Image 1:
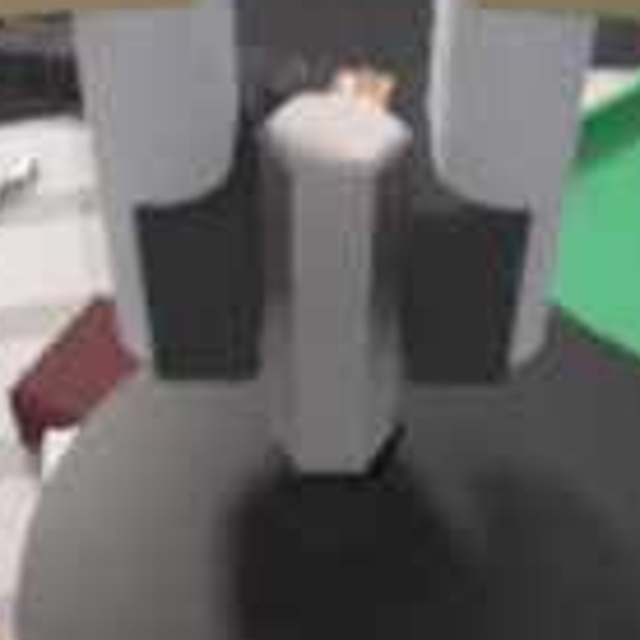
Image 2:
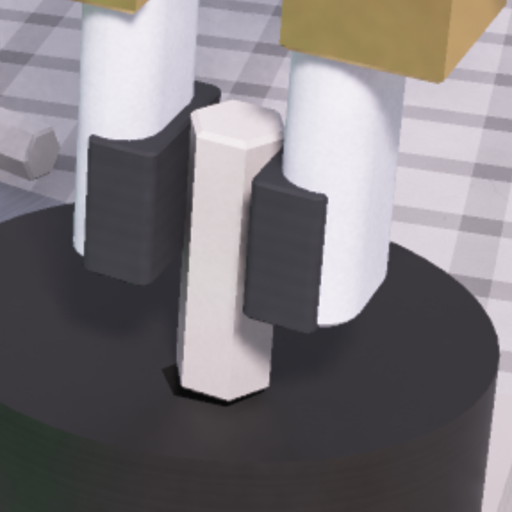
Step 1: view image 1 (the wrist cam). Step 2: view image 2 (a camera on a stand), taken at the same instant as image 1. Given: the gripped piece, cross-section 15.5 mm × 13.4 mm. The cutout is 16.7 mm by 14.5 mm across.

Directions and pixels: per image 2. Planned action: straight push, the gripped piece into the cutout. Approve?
Not yet. Swing the gripped piece's top 5° farther from the camera, pivoting on its tip. Twist it 7° counterclockwise, as seen from its top. Move the gripped piece 1 mm left. Then push it straight in.
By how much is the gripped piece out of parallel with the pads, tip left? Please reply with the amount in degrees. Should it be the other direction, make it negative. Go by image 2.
0
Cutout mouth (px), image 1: [340, 432]
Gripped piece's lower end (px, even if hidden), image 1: [330, 433]
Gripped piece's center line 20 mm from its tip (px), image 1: [331, 313]
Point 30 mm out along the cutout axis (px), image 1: [350, 260]
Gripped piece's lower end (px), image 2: [221, 376]
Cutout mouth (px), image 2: [212, 380]
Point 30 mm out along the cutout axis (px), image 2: [225, 205]
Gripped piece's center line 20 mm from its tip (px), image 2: [229, 266]
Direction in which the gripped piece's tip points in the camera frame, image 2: [0.01, 0.92, 0.40]
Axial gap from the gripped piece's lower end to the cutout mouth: 1 mm
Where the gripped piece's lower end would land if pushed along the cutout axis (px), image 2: [221, 380]
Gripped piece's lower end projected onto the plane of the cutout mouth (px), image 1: [330, 436]
